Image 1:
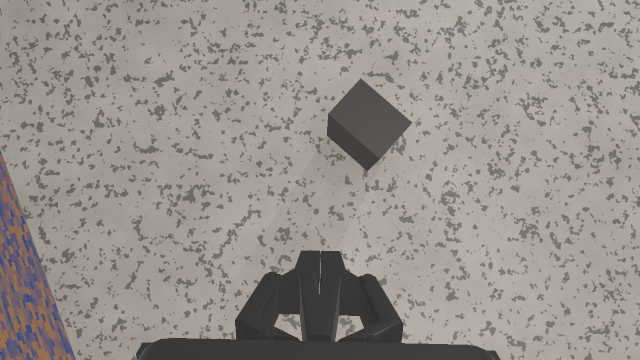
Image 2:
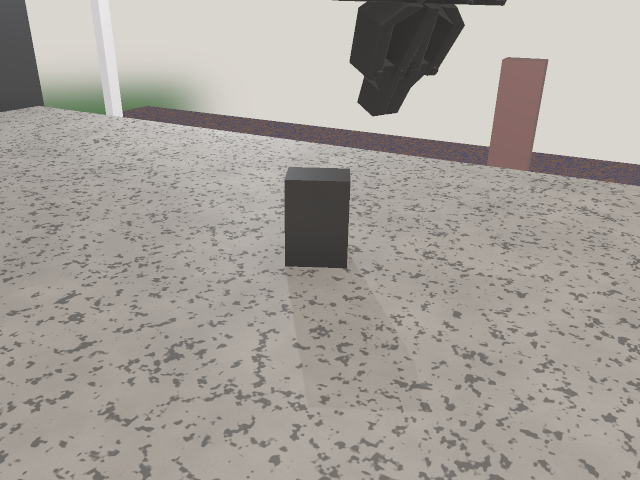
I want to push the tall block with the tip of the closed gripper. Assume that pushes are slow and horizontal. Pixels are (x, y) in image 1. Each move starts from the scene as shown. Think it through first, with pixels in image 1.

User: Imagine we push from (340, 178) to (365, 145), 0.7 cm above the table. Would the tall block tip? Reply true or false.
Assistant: Center of mass: (364, 129)
The push is 0.7 cm up, and the edge of the base is 1.9 cm past the center of mass.
Tipping takes table friction over about 2.7, and most tables have less.
Answer: false

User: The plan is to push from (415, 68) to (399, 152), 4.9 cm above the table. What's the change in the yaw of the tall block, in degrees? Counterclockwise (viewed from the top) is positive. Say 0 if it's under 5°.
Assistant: Center of mass: (364, 129)
Looking along the push, its line passes 2.8 cm left of the center of mass.
Pushing on the left turns it clockwise.
Answer: -54
